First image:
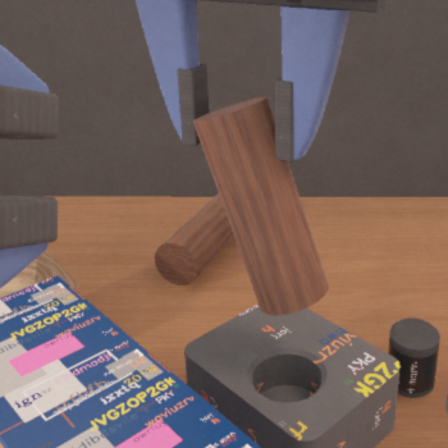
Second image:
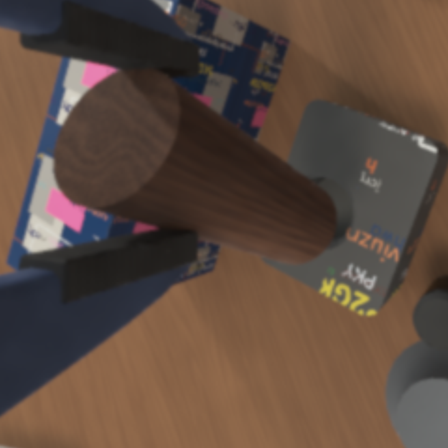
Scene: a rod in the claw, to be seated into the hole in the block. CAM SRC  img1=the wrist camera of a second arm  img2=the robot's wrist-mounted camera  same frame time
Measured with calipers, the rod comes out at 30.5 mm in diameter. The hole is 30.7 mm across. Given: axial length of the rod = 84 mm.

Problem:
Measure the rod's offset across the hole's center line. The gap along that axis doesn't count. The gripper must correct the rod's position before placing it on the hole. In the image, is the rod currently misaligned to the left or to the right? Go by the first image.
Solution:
To the right
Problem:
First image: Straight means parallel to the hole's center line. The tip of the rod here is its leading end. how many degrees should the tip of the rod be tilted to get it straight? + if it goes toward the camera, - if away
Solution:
-10°
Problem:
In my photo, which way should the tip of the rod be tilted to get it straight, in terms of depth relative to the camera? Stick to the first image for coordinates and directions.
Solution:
Away from the camera
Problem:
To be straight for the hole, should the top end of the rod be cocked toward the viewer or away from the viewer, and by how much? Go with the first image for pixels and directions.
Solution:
Toward the viewer, 10°
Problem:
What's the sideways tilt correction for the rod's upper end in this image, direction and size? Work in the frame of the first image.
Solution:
Right, 18°
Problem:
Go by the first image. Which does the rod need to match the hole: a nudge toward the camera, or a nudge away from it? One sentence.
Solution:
It needs a nudge toward the camera.
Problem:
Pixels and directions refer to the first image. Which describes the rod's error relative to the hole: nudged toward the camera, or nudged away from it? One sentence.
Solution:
It's nudged away from the camera.
